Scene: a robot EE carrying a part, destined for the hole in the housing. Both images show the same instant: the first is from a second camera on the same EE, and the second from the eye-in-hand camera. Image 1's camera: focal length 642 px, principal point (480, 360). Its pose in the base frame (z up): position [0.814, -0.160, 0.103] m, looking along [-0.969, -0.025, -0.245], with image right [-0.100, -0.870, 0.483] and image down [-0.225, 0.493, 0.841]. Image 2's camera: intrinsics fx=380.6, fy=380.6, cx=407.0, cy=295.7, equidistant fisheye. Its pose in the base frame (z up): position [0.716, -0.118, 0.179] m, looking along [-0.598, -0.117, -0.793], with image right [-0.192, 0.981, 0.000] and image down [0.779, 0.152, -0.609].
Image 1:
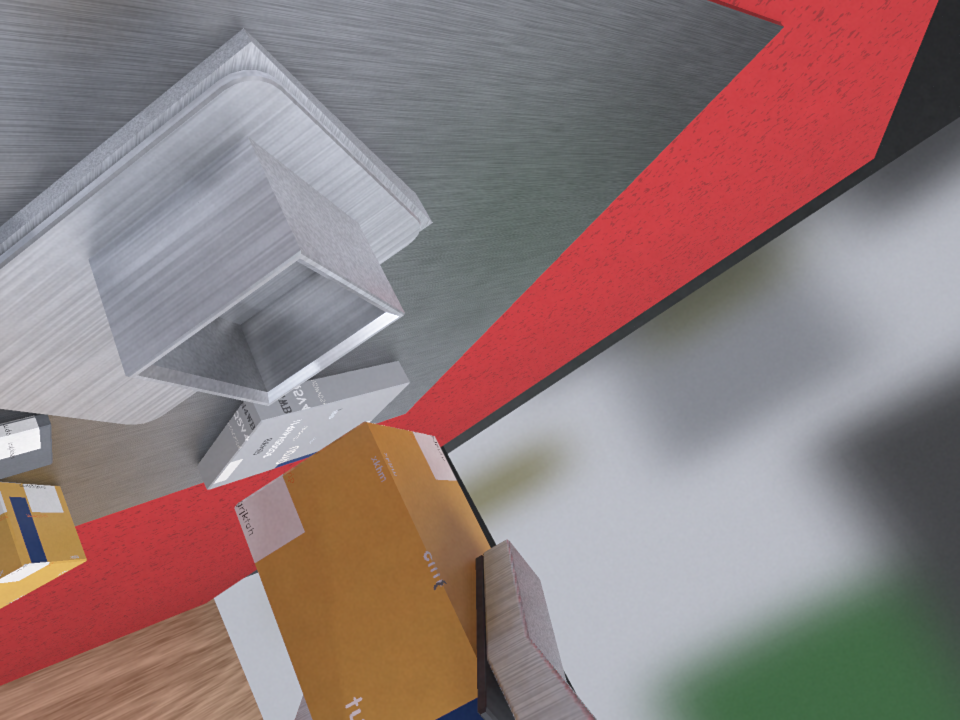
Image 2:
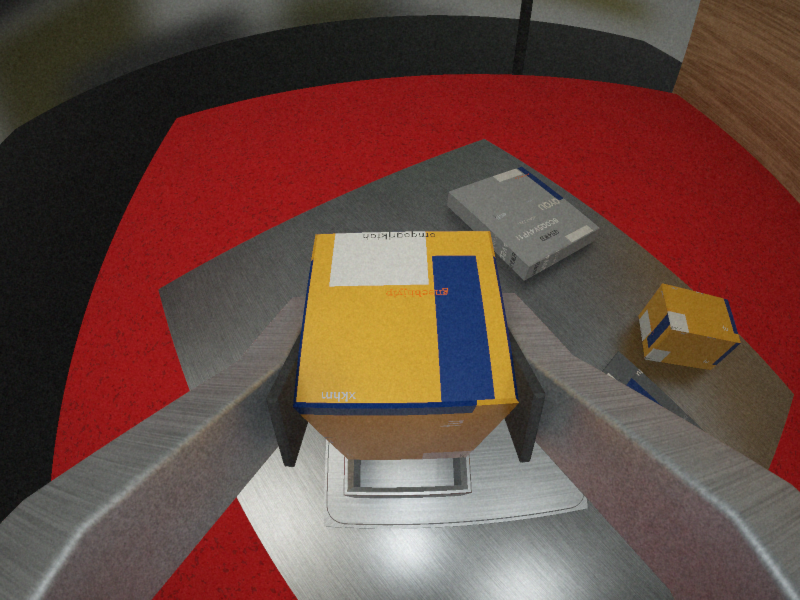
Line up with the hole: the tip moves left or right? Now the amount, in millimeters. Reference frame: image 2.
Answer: 0 mm
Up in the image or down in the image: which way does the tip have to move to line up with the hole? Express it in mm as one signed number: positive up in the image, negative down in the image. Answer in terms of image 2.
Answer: -3
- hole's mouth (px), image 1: (282, 342)
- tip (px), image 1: (342, 466)
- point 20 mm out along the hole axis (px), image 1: (313, 416)
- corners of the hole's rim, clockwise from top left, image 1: (151, 371), (298, 267), (389, 318), (270, 398)
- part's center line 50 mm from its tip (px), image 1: (443, 695)
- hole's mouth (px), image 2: (406, 434)
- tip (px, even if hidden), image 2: (405, 404)
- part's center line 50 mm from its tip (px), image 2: (404, 324)
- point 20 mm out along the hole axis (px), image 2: (406, 423)
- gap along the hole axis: 32 mm
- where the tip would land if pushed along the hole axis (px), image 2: (406, 427)
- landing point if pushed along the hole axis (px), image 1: (289, 345)
